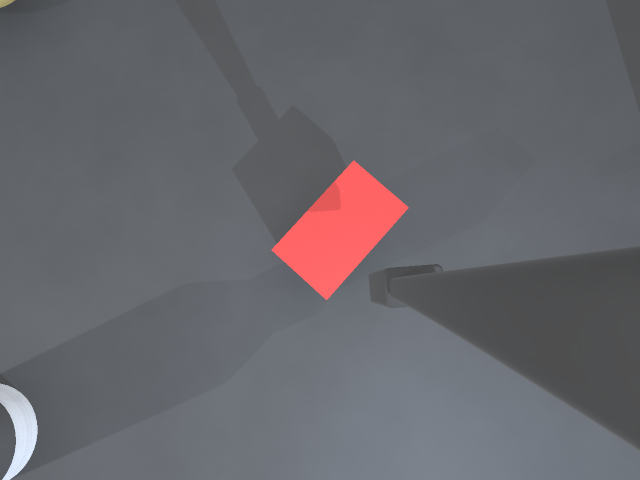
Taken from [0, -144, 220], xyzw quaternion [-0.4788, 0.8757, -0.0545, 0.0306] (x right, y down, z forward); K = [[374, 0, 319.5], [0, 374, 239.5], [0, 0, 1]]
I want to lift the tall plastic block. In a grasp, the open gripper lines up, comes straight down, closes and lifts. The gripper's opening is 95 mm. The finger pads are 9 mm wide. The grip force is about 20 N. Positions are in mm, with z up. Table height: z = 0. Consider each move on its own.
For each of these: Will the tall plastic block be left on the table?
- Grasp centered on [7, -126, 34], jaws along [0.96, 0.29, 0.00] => Yes.
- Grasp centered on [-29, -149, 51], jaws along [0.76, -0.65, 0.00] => Yes.
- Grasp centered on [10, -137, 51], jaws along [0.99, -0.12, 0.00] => Yes.
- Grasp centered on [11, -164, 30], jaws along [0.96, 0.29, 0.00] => No.
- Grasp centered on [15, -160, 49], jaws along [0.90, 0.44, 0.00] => No.
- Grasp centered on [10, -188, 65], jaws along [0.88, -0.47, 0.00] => Yes.
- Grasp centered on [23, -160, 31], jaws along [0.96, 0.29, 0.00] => No.
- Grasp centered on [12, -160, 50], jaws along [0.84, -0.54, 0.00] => No.
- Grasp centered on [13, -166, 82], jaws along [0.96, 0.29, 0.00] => Yes.
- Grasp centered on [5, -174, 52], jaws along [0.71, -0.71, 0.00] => Yes.
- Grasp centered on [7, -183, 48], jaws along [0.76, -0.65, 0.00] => Yes.
